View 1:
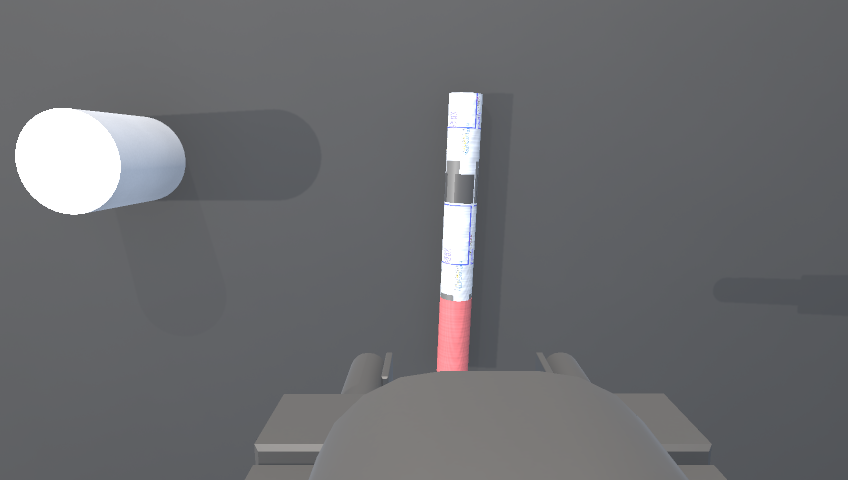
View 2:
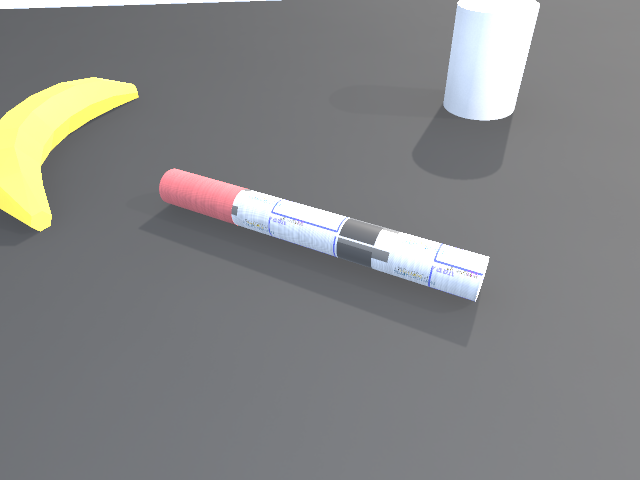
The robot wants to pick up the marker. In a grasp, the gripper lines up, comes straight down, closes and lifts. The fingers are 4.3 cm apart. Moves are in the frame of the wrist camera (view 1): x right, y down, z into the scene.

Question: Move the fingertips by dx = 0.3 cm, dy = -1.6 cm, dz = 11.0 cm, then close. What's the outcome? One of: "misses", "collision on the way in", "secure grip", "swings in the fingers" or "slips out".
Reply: secure grip

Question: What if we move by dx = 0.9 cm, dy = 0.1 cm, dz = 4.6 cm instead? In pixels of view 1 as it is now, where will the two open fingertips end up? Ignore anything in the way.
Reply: (421, 344) and (532, 344)

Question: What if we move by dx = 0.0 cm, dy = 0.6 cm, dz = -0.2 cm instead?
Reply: (392, 390) and (536, 389)

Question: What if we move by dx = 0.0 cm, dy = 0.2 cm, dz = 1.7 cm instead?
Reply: (396, 364) and (524, 363)

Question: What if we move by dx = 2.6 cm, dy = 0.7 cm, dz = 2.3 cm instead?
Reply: (472, 373) and (597, 373)
